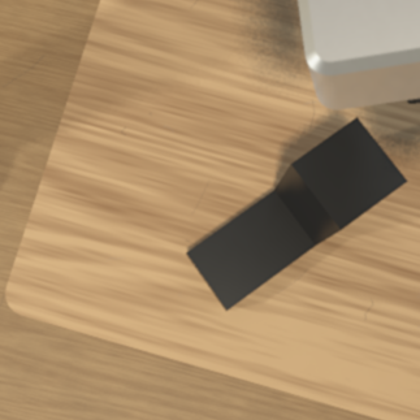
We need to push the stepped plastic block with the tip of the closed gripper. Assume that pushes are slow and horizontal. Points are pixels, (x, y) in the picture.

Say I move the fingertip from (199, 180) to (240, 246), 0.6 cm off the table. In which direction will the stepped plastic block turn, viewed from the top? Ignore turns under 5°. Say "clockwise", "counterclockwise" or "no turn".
counterclockwise
